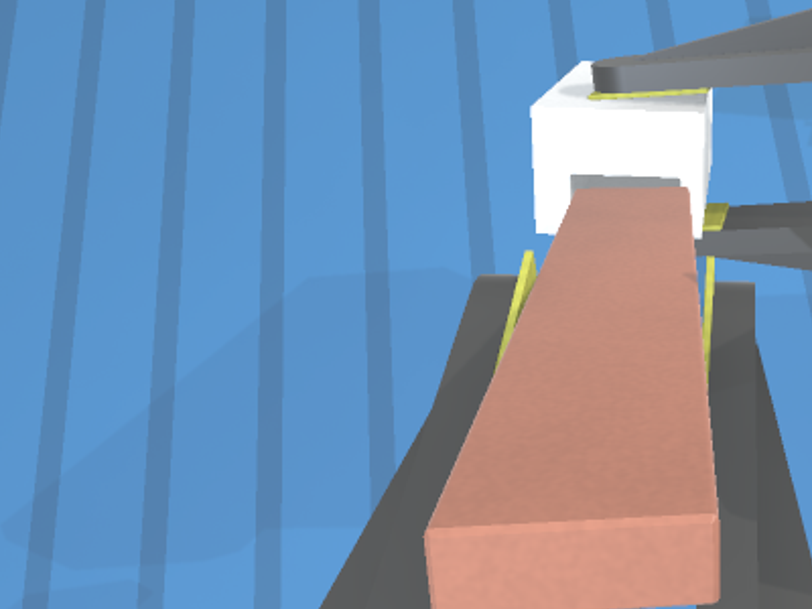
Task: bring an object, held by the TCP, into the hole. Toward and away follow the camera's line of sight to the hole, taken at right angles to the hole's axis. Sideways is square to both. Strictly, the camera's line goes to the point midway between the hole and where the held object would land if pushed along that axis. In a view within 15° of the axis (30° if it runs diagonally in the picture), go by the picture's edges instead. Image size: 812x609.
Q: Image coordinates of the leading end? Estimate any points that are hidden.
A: (633, 207)
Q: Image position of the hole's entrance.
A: (625, 196)
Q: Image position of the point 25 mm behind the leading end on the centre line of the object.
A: (626, 248)
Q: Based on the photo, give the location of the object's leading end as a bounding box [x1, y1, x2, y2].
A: [577, 188, 687, 225]
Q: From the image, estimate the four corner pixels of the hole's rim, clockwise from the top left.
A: (569, 173), (681, 177), (680, 218), (570, 214)
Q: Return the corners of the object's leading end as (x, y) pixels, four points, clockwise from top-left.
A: (577, 190), (686, 188), (687, 223), (579, 225)
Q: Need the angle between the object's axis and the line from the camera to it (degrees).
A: 14
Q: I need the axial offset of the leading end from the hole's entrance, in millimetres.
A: 7
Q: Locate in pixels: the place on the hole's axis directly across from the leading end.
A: (620, 207)
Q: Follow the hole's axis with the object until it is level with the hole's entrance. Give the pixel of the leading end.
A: (637, 195)
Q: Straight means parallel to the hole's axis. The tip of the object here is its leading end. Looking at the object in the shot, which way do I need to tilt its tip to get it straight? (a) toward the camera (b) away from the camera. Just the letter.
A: a
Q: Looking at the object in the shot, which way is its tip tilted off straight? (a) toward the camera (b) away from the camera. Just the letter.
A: b
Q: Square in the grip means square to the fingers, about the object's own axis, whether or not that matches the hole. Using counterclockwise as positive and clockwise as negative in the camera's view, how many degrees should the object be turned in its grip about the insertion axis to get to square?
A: -2°
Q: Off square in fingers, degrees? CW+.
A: -2°
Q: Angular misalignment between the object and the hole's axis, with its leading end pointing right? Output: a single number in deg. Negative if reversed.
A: -3
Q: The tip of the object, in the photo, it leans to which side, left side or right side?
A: left
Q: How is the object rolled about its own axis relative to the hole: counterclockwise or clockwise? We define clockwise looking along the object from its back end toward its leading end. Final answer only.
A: counterclockwise
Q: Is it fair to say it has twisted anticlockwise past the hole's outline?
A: Yes
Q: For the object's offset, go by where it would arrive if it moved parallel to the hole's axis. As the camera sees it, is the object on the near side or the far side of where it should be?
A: the near side
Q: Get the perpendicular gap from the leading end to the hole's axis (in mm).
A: 2
